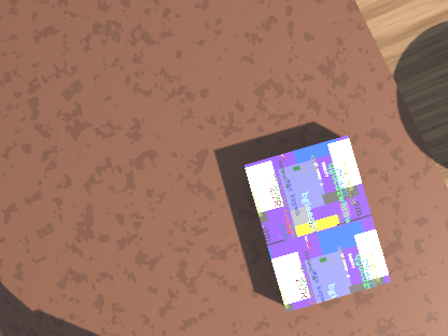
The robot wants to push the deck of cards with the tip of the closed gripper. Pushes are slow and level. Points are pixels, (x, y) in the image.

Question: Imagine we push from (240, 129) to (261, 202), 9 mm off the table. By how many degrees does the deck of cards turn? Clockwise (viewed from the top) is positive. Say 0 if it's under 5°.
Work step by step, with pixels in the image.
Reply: In the image, it goes mostly down.
The center of mass is at (316, 222).
The push's line passes left of the center of mass.
Pushing down, left of the center of mass, turns it counterclockwise.
Answer: -18
